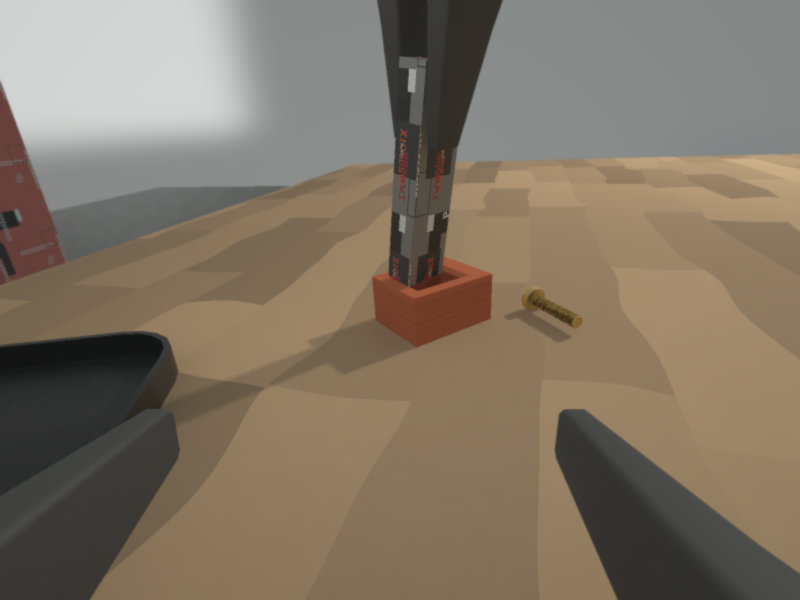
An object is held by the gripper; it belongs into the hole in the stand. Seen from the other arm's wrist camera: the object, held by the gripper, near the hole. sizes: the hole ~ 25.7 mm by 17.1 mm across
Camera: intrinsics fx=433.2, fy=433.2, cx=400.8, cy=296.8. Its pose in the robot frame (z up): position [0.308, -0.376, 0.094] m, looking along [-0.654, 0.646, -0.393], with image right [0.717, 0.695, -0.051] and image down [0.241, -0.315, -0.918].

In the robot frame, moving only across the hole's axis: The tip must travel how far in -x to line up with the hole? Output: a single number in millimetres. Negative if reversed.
-4.9
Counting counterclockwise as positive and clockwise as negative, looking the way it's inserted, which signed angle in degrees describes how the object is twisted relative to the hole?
8.8°
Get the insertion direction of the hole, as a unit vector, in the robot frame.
[0.00, 0.00, -1.00]
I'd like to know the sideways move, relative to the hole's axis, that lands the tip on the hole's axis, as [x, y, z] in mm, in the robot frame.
[4.9, 4.6, 0.0]
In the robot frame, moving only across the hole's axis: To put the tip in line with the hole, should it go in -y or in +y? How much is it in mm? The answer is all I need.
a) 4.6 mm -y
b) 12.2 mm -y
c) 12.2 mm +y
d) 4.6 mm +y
d
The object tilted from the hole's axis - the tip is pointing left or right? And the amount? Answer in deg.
6.6° left
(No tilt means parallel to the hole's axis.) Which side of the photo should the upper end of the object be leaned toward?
The left.
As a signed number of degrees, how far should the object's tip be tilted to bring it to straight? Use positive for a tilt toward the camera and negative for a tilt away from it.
+7.8°
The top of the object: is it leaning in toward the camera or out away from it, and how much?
In toward the camera, 7.8 degrees
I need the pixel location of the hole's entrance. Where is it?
[430, 276]
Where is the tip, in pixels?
[415, 274]
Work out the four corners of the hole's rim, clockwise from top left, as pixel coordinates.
[396, 278], [440, 266], [463, 275], [418, 288]
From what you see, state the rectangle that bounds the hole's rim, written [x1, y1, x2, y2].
[396, 266, 463, 288]
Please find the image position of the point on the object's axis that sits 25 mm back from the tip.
[419, 223]
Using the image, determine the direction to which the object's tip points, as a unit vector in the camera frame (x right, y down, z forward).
[-0.06, 0.85, 0.52]
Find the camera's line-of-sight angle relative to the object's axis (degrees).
62.1
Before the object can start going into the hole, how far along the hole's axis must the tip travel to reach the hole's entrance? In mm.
1.5 mm
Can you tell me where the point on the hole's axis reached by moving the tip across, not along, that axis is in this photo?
[429, 273]
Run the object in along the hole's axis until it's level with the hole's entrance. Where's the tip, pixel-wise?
[415, 277]
